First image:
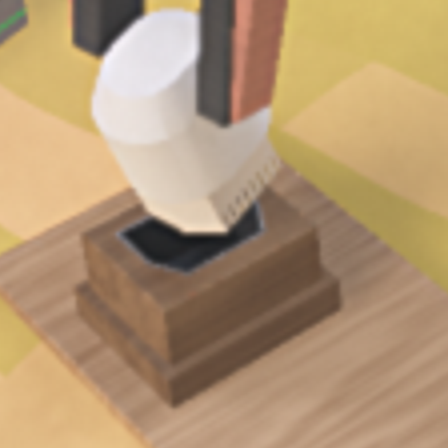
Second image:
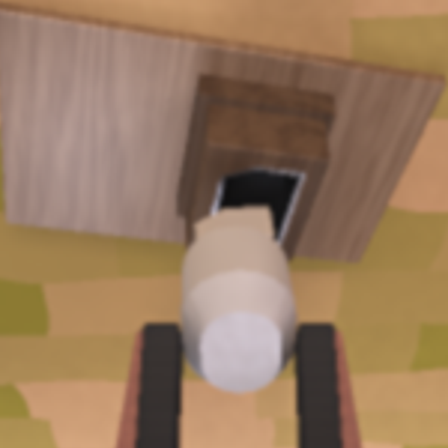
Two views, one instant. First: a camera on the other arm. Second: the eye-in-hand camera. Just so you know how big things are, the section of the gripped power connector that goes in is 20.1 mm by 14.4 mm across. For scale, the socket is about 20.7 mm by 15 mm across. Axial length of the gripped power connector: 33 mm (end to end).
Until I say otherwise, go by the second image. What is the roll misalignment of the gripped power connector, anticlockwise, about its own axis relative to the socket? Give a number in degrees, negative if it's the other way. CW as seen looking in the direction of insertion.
11.7
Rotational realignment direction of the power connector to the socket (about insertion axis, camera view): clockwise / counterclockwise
clockwise
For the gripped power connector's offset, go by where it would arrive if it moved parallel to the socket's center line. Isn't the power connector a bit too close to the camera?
No
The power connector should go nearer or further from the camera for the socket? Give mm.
Nearer, 1.8 mm.
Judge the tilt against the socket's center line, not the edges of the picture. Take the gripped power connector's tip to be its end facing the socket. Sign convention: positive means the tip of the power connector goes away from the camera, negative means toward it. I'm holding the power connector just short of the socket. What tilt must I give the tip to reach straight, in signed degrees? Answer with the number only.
-16.8
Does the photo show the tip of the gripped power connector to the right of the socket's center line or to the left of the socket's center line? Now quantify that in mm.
Left, 4.7 mm
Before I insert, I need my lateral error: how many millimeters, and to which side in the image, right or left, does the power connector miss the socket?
4.7 mm, left
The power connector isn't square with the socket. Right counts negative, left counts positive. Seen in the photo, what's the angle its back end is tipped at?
-1.8°
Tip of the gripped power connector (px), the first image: (221, 182)
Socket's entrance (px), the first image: (198, 228)
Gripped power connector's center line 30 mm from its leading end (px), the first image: (159, 64)
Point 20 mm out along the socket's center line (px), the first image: (185, 132)
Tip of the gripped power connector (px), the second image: (232, 253)
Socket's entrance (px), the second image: (253, 208)
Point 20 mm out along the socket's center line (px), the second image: (258, 281)
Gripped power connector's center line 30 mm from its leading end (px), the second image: (240, 343)
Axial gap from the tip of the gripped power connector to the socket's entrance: 10.7 mm
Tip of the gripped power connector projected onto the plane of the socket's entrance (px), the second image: (231, 215)
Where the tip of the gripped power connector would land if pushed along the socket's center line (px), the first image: (227, 233)
